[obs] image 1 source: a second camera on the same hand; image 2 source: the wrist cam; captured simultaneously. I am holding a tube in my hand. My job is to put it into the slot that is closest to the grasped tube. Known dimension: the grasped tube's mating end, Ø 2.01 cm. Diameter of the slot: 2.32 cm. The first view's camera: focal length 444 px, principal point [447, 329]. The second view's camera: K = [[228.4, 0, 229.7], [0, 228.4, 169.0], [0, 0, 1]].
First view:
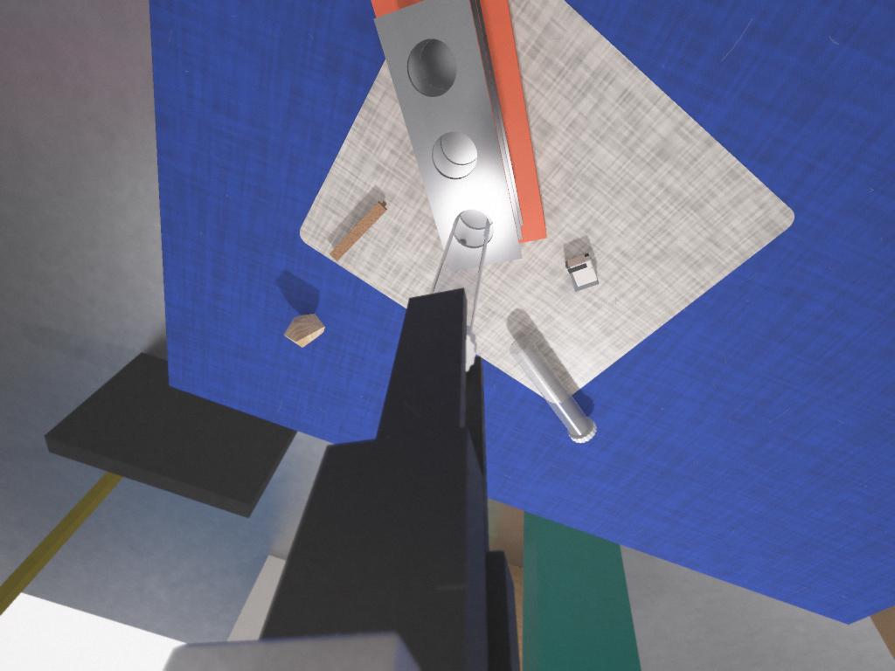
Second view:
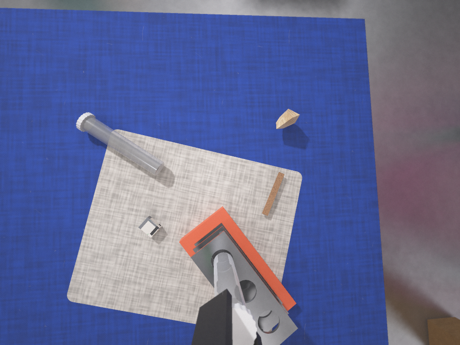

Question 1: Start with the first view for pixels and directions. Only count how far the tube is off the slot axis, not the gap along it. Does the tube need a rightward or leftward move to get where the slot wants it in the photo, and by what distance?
Rightward, 1 mm
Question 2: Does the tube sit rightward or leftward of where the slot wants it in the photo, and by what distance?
Leftward, 1 mm
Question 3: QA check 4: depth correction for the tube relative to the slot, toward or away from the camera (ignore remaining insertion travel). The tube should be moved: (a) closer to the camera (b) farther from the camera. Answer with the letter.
b
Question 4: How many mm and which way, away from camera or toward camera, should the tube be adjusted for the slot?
1 mm away from the camera.
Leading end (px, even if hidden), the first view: [471, 226]
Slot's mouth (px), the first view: [473, 229]
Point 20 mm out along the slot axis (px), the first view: [469, 244]
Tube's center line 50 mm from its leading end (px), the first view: [460, 268]
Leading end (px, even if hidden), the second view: [223, 262]
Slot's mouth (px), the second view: [222, 260]
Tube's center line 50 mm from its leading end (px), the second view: [226, 282]
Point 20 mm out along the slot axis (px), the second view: [223, 268]
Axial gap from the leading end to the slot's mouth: 0.000 m
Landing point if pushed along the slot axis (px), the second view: [223, 261]
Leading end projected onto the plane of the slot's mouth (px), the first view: [471, 226]
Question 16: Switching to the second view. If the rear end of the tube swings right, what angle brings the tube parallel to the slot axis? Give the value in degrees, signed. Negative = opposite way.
0
